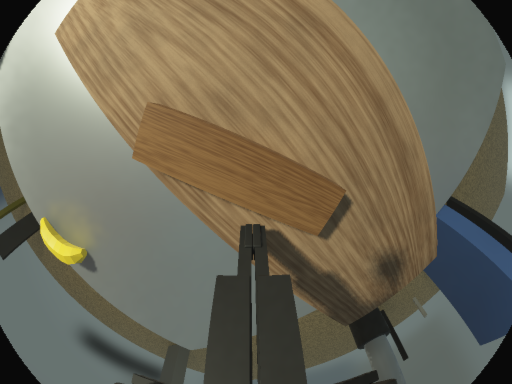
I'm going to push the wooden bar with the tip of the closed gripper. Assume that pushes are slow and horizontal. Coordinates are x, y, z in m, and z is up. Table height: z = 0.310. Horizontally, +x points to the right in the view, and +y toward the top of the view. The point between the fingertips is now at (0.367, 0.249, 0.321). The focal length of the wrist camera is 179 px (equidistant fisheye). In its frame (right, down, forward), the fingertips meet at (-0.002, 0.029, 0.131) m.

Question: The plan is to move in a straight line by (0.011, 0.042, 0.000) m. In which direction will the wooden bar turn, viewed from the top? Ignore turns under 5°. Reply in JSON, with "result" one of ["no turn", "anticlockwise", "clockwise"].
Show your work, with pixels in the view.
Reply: The push goes from (252, 231) to (269, 176).
In the view, it goes mostly up.
The center of mass is at (238, 168).
The push's line passes right of the center of mass.
Pushing up, right of the center of mass, turns it counterclockwise.
Answer: {"result": "anticlockwise"}
